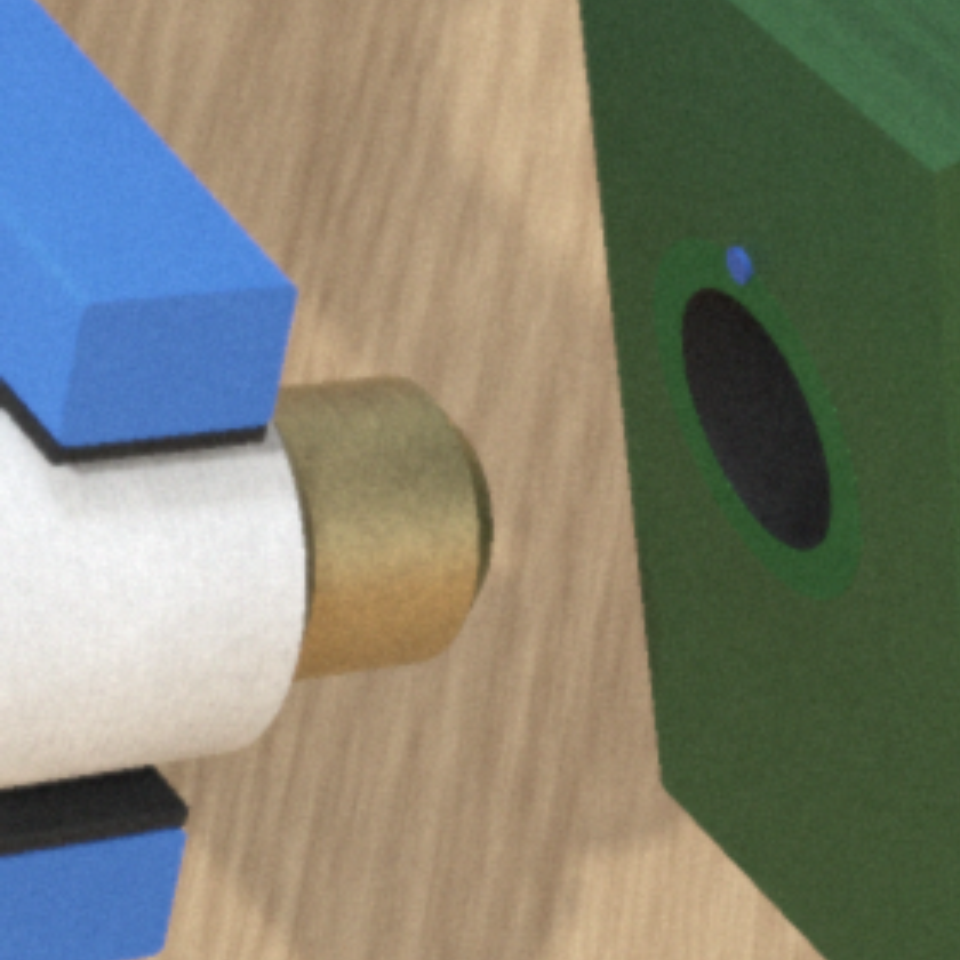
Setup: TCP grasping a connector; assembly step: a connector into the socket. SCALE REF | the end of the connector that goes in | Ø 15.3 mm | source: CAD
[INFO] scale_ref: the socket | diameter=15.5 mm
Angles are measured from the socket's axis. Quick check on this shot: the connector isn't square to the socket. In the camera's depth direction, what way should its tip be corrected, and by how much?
Toward the camera, 13°
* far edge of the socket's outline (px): (707, 440)
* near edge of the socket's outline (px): (806, 398)
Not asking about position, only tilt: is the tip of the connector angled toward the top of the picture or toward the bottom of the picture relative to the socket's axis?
down
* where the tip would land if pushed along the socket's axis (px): (732, 388)
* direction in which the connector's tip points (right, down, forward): [0.74, -0.08, 0.66]
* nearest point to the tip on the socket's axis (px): (462, 547)
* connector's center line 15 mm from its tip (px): (182, 546)
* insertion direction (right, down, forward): [0.79, -0.36, 0.49]
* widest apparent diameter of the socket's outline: 283 px
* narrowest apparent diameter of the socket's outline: 108 px
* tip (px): (439, 514)
